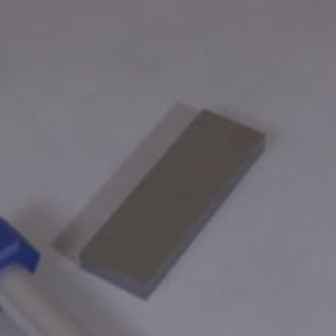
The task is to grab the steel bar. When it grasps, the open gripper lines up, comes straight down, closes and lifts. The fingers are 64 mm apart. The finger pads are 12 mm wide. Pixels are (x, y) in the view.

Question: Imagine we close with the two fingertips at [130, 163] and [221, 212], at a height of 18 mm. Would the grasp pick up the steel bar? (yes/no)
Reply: no
